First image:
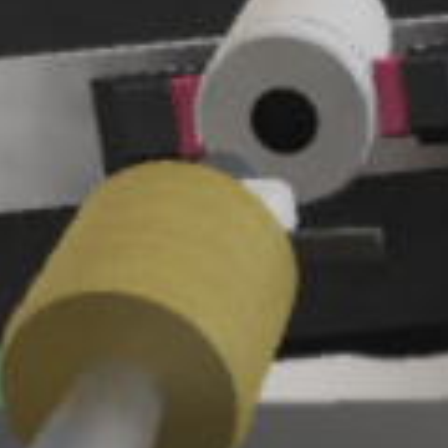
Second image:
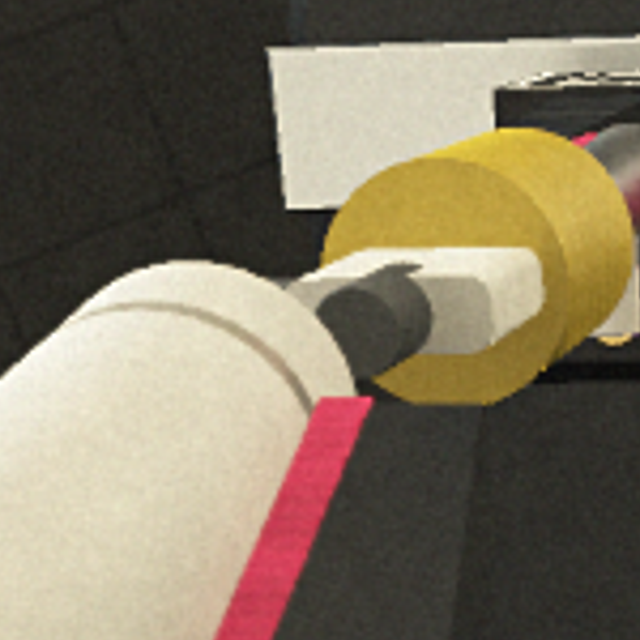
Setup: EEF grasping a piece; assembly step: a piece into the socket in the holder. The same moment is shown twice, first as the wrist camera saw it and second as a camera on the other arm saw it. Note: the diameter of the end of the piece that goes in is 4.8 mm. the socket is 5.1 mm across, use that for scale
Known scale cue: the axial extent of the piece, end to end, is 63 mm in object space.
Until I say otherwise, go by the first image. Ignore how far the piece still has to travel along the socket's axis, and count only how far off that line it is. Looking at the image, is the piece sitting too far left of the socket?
Yes

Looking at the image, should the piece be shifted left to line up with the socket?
No

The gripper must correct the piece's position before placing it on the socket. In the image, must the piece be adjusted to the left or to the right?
To the right

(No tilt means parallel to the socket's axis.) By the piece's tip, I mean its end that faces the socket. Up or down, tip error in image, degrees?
Up 7.7°

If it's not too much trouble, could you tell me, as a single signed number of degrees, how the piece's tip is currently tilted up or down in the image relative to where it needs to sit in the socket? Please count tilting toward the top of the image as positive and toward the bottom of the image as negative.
+7.7°

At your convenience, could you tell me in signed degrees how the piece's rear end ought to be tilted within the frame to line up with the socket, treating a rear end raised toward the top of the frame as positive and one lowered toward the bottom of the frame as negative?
+7.7°

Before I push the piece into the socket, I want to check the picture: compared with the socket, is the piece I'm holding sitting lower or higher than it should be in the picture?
lower

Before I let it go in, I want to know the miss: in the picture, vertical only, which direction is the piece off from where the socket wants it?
Down

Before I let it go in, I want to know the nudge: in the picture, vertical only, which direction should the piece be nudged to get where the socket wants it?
Up

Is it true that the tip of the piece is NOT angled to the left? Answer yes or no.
yes

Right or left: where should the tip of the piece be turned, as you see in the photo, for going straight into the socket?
left

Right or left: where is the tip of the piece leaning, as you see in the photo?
right
